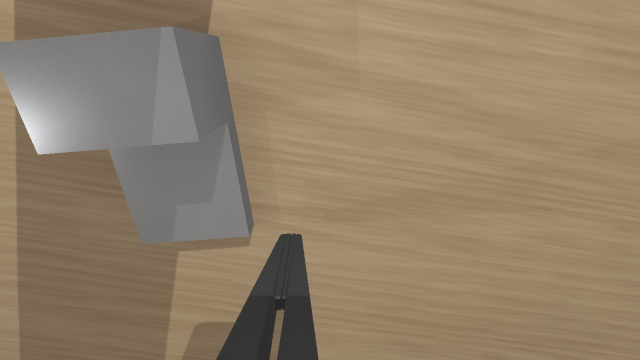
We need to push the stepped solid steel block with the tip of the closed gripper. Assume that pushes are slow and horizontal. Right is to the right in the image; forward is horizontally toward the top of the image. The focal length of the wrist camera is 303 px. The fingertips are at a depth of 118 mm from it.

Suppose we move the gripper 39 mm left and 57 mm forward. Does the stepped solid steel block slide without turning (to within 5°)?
No.
